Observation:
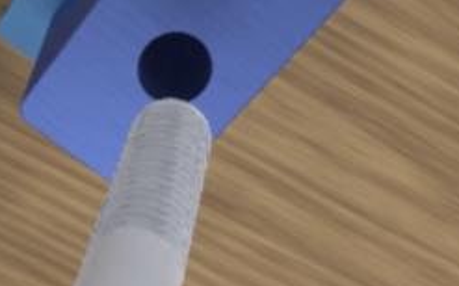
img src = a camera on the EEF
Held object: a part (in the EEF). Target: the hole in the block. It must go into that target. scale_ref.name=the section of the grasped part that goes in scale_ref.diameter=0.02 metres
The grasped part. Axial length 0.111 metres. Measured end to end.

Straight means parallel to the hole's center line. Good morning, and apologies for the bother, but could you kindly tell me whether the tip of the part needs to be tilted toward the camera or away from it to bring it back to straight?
Away

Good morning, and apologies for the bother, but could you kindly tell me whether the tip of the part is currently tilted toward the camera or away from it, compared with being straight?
Toward

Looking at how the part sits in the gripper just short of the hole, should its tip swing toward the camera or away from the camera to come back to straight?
Its tip should swing 2° away from the camera.

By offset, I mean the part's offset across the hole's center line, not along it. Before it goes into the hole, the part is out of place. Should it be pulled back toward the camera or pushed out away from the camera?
Pulled back

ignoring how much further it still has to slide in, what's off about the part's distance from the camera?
it's too far

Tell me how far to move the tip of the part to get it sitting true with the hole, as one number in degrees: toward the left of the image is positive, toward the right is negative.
6°

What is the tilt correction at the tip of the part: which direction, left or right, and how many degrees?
Left, 6°

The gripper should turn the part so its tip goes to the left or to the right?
So the tip goes to the left.
